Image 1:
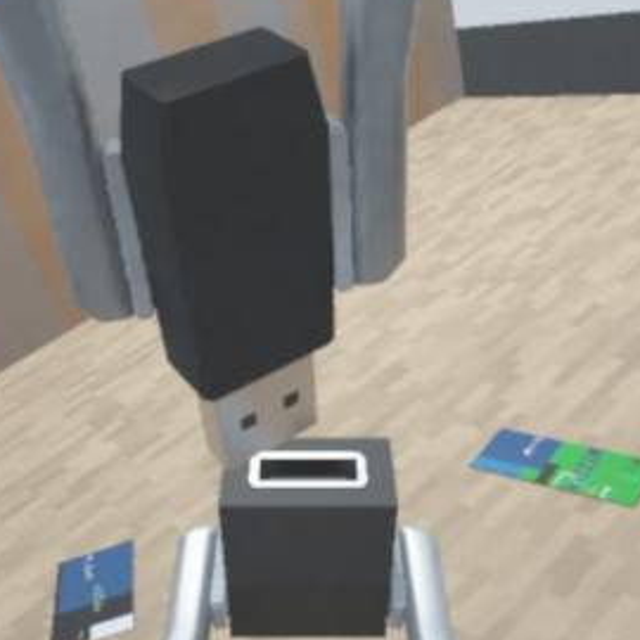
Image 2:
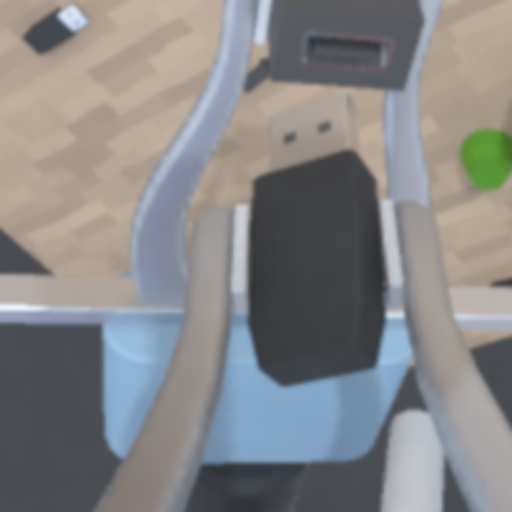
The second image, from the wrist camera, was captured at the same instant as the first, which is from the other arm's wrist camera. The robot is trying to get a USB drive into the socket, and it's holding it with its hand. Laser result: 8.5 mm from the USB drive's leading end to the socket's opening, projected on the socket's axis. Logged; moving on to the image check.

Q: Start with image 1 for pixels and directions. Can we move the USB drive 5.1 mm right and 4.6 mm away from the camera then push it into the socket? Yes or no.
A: No. Swing the USB drive's rear end 3° right and 9° away from the camera, pivoting on its leading end. Roll it 35° clockwise, as seen from its rear end. Then make that move, and slide it straight in.
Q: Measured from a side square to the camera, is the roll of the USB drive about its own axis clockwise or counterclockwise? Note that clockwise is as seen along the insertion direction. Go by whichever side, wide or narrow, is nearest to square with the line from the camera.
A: Counterclockwise
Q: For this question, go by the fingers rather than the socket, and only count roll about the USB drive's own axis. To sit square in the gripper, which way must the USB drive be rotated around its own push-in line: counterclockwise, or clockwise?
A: It must be rotated clockwise, by 24 degrees.
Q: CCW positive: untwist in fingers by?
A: -24°
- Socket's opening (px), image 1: [308, 469]
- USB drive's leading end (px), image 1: [263, 436]
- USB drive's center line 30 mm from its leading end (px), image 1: [230, 183]
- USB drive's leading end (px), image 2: [313, 110]
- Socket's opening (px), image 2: [346, 51]
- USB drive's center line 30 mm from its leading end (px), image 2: [316, 294]
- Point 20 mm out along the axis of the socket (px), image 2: [363, 143]
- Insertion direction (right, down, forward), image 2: [-0.10, -0.69, 0.71]
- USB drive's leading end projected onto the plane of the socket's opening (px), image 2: [308, 74]
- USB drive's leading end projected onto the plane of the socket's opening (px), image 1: [265, 494]
